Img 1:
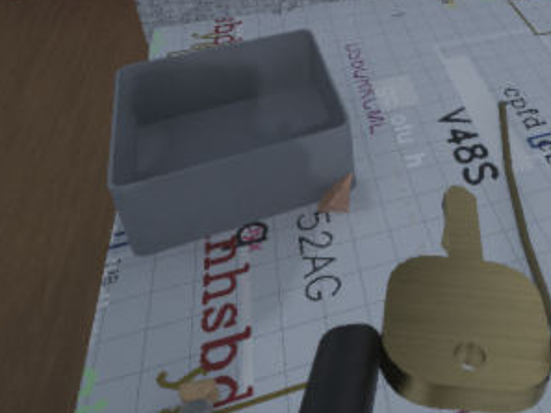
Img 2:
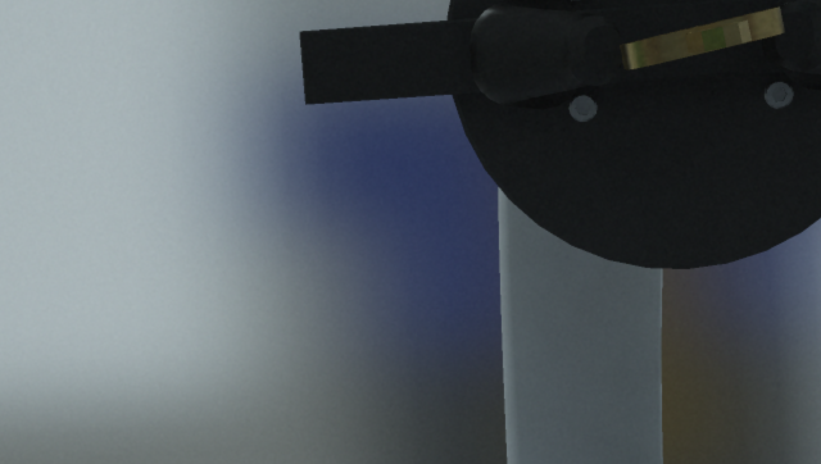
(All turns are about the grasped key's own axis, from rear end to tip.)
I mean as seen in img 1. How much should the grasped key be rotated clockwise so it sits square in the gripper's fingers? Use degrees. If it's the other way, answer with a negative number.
-9.5
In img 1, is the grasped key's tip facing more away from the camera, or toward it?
away
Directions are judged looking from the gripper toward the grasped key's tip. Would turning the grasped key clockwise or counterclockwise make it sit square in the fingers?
counterclockwise
